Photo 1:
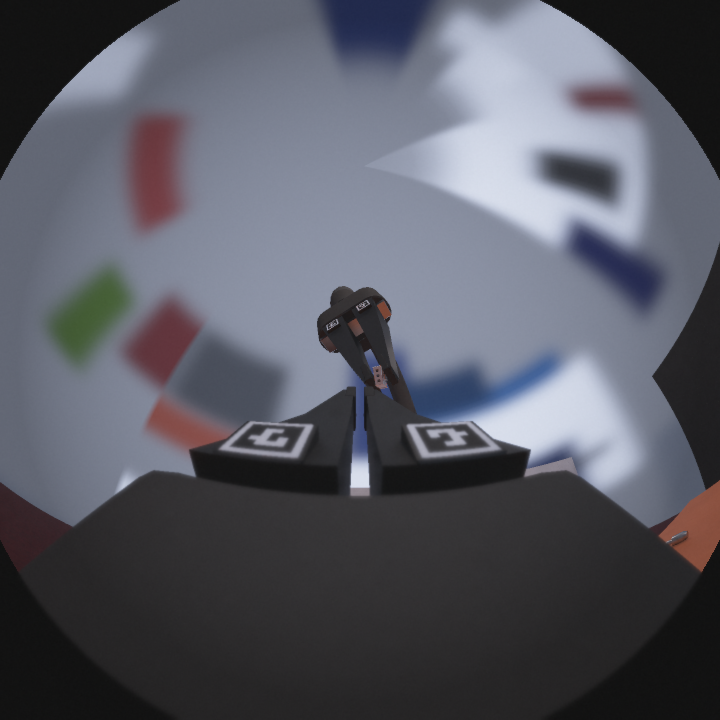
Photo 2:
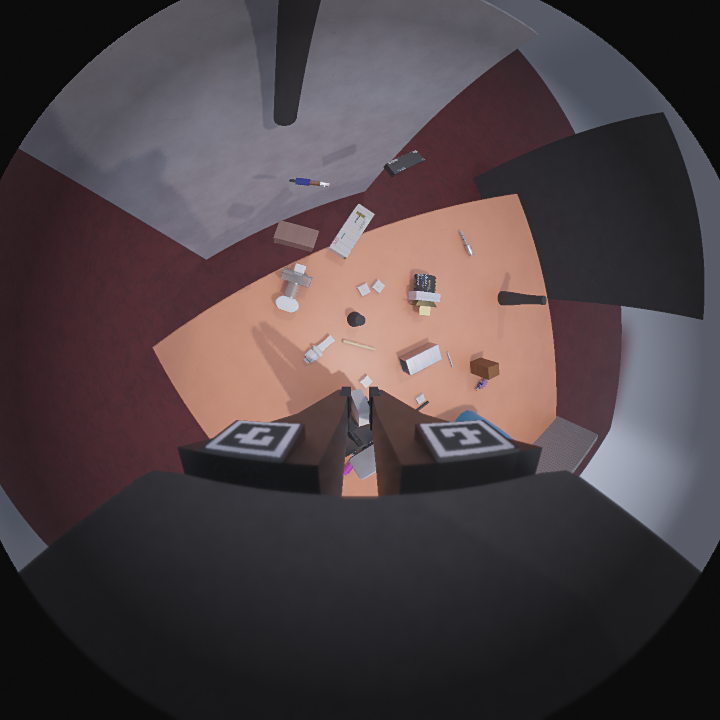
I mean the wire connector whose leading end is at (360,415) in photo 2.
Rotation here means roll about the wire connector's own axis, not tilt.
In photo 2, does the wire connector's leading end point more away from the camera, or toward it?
Away

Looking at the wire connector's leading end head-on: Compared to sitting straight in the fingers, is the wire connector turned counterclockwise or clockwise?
Clockwise
